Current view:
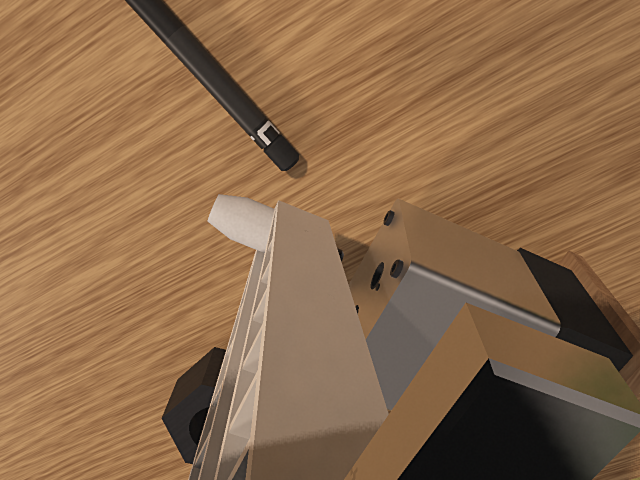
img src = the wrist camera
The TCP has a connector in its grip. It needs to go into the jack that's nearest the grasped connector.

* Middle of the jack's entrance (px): [377, 275]
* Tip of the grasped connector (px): [340, 260]
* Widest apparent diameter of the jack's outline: 23 px
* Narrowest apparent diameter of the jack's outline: 6 px
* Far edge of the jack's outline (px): [374, 274]
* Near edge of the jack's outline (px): [380, 276]
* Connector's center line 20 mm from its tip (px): [271, 231]
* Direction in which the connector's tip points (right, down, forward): [0.91, 0.38, 0.14]
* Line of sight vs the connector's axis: 79.0°
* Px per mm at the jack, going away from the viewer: 1.0
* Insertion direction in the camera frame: [0.91, 0.38, 0.15]
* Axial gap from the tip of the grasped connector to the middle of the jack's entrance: 10.9 mm
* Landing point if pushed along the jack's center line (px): [377, 275]
